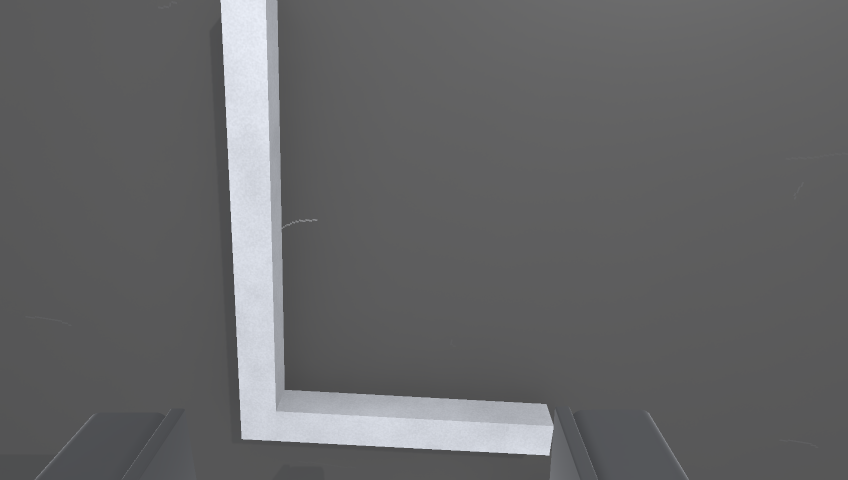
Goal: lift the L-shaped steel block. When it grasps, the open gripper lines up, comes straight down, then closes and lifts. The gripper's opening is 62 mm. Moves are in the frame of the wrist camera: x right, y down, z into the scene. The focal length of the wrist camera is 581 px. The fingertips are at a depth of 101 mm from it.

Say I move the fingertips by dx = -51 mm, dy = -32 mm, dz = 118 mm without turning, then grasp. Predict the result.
It's held firmly, and lifts cleanly.
